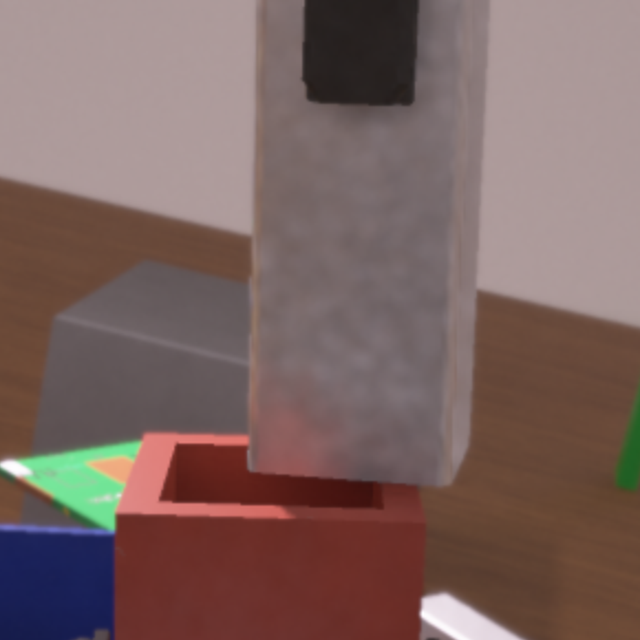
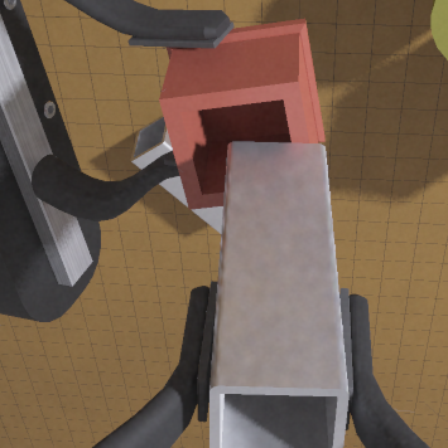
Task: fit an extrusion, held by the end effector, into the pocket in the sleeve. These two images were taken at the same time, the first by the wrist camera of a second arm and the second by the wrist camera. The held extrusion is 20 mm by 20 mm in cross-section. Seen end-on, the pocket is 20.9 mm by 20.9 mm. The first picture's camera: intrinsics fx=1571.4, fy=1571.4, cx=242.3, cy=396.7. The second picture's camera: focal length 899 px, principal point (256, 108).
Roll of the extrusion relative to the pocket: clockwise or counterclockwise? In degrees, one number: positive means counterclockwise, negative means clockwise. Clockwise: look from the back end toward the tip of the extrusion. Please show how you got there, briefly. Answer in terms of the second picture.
Across its tip, its midline runs from (227, 181) to (323, 183)
Matched to the pocket, that would run from (228, 188) to (322, 175)
So it's rolled about 11° clockwise
=> -11

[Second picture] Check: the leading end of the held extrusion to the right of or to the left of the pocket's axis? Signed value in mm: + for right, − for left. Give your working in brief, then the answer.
Tip at (275, 182), pocket at (241, 148)
Gap along the axis ≈ 0.6 mm
Pushed straight in, it lands at (275, 180)
Its miss has a component of 36.6 px right
Scale that way ≈ 4.83 px/mm
Offset = 36.6 / 4.83 = 7.6 mm
=> 7.6

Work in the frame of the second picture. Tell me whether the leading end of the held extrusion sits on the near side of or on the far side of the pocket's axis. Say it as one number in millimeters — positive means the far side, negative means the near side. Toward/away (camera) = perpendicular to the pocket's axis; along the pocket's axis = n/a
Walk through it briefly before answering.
The second picture: tip at (275, 182), pocket at (241, 148)
The first picture: tip at (362, 455), pocket at (273, 473)
Let g be the gap along the axis, d the offset away from the second picture's camera, and s the offset to the right in the second picture
s ≈ 7.6 mm
In the second picture it looks 6.2 mm out along the axis: 0.57 g + 0.82 d - 0.03 s = 6.2
In the first picture it looks 2.1 mm out along the axis: 0.96 g - 0.07 d + 0.27 s = 2.1
Solving: g = 0.6 mm, d = 7.4 mm
=> 7.4

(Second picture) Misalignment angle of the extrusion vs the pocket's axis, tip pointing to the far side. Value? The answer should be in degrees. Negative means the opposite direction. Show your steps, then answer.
If it were straight, the extrusion would be seen about 36° from end-on
It's seen about 36° from end-on
Its back end leans 36 - 36 = 0°
=> 0
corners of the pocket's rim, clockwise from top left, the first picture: (175, 442), (374, 449), (384, 509), (157, 502)
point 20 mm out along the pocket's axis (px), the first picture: (278, 273)
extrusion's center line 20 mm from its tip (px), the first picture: (369, 259)
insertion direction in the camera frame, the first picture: [-0.02, 0.97, 0.23]
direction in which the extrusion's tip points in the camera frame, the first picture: [-0.02, 0.98, 0.20]
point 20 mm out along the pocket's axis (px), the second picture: (234, 209)
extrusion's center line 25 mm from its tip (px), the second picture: (275, 261)
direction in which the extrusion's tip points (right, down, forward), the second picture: [0.01, -0.52, 0.86]
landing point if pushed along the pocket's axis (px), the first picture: (362, 461)

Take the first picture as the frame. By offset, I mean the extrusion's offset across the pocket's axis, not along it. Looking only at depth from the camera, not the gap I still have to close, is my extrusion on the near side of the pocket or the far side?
It's on the far side.
